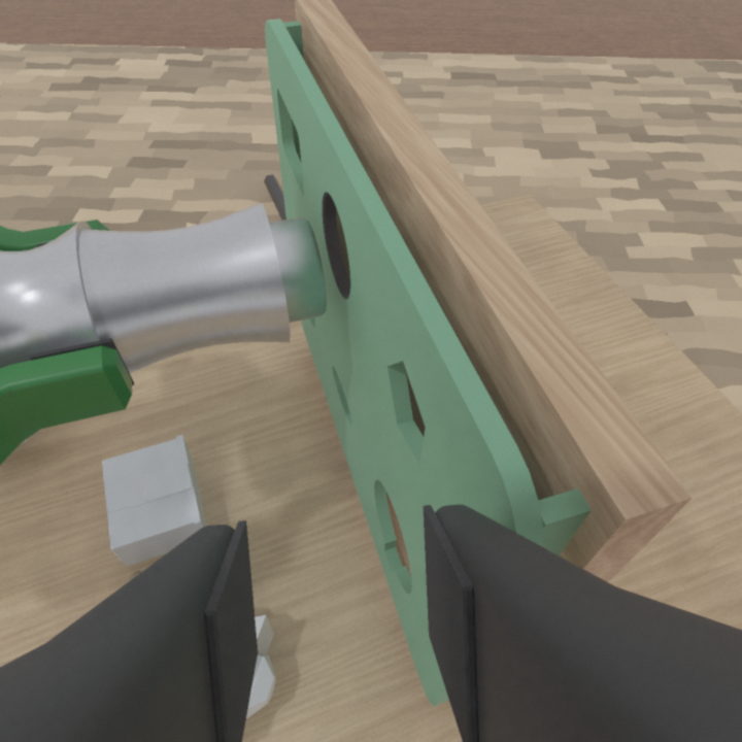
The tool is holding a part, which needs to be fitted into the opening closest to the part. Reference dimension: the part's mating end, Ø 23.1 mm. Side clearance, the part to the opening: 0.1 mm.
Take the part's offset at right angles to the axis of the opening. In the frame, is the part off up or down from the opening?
down
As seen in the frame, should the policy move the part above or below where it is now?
Above
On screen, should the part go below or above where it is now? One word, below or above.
above
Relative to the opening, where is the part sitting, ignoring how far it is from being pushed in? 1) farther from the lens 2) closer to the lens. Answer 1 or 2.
1
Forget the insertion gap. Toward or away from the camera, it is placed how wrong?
Too far away from the camera
